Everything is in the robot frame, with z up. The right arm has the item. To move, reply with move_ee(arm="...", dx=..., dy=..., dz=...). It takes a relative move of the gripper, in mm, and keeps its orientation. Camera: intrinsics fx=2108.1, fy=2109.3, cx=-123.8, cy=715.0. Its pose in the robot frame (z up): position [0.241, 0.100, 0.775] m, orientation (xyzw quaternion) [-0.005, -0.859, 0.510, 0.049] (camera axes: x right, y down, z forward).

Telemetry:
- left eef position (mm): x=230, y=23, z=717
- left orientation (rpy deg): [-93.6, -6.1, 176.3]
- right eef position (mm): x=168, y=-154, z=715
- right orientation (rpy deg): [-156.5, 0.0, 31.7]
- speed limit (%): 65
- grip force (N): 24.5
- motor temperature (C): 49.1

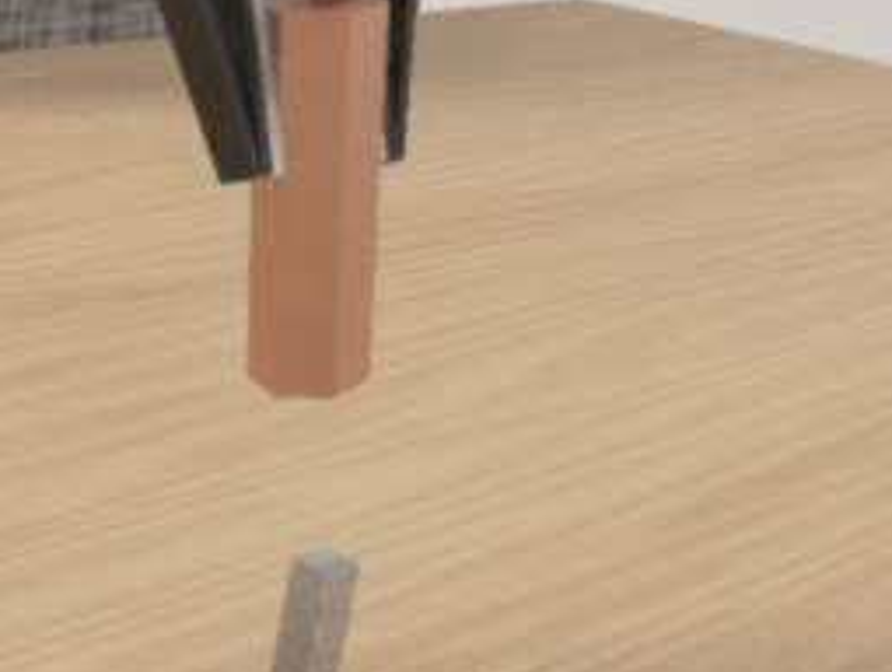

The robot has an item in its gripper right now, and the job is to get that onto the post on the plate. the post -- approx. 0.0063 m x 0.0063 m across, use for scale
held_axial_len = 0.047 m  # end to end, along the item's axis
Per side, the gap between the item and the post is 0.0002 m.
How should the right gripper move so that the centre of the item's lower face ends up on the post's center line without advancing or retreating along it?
move_ee(arm="right", dx=-2, dy=16, dz=0)

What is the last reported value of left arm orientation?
[-93.6, -6.1, 176.3]
